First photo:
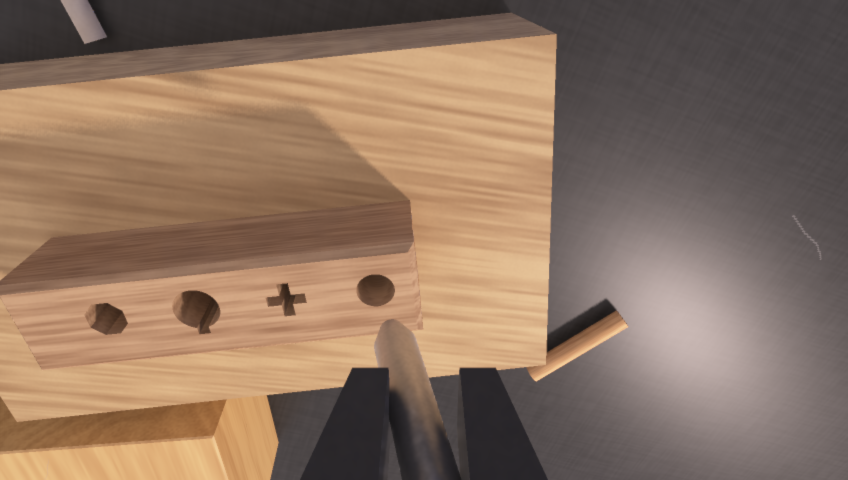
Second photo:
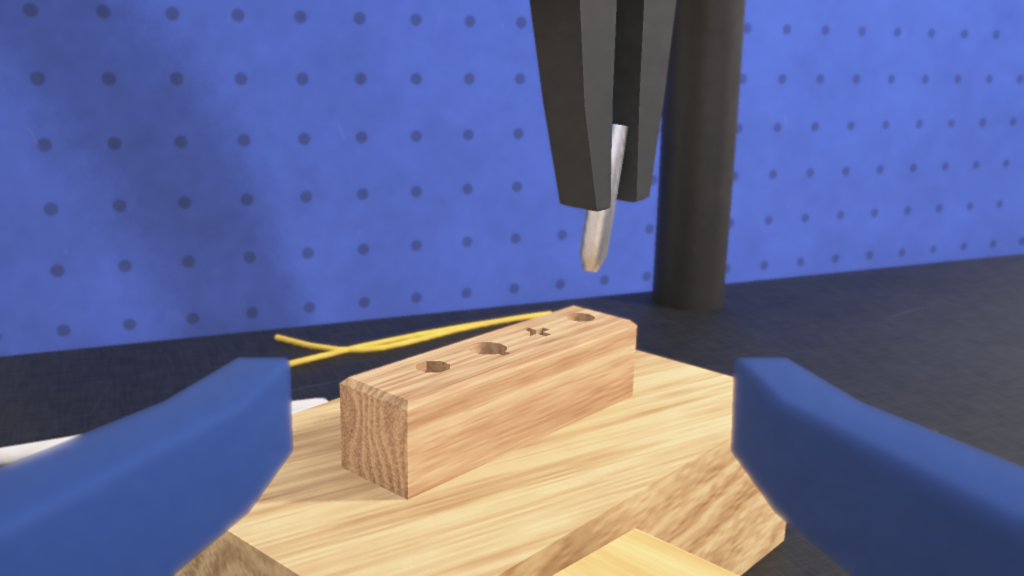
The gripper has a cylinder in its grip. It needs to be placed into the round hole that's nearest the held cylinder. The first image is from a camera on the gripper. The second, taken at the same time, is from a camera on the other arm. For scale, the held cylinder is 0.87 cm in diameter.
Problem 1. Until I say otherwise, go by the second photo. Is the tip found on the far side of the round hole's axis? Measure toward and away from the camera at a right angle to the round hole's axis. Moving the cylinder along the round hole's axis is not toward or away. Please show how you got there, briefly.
The second photo: tip at [590, 270], round hole at [580, 317]
The first photo: tip at [391, 328], round hole at [375, 290]
Let g be the gap along the axis, d the offset away from the second photo's camera, and s the offset to the right in the second photo
s ≈ 2.4 mm
In the second photo it looks 14.7 mm out along the axis: 0.96 g + 0.29 d = 14.7
In the first photo it looks 7.9 mm out along the axis: 0.56 g - 0.6 d + 0.58 s = 7.9
Solving: g = 14.5 mm, d = 2.7 mm
Answer: Yes
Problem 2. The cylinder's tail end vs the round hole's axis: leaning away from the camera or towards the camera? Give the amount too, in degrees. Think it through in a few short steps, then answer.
If it were straight, the cylinder would be seen about 76° from end-on
It's seen about 82° from end-on
Its tail end leans 82 - 76 = 6° away from the camera, so its tip points towards the camera
Answer: Away, 6°
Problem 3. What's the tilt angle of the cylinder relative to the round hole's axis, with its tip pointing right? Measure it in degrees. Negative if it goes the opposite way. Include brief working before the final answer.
Tip at [590, 270]
30 mm back along its center line: [606, 174]
If it were straight, that would be at [594, 174]
The difference has a component of 11.3 px right
At about 3.3 px/mm, that's 11.3 / 3.3 = 3.4 mm
Its tail end leans asin(3.4 / 30) = 7° that way, so its tip points left
Answer: -7
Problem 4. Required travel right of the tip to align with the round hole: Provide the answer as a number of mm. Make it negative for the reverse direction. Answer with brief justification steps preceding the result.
Tip at [590, 270], round hole at [580, 317]
Gap along the axis ≈ 14.5 mm
Pushed straight in, it lands at [588, 315]
Its miss has a component of 7.6 px right
Scale that way ≈ 3.2 px/mm
Offset = 7.6 / 3.2 = 2.4 mm
Answer: -2.4
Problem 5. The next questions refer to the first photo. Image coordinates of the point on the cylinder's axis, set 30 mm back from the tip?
[421, 441]
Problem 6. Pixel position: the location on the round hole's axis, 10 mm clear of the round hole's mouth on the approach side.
[374, 316]
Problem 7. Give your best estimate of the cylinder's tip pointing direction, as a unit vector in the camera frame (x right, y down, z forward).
[-0.22, -0.48, 0.85]
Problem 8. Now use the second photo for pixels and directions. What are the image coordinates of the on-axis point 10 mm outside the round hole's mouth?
[581, 286]
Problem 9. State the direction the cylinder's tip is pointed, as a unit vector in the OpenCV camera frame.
[-0.15, 0.98, 0.16]
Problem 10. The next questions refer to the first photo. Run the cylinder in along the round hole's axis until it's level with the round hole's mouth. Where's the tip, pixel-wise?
[390, 290]
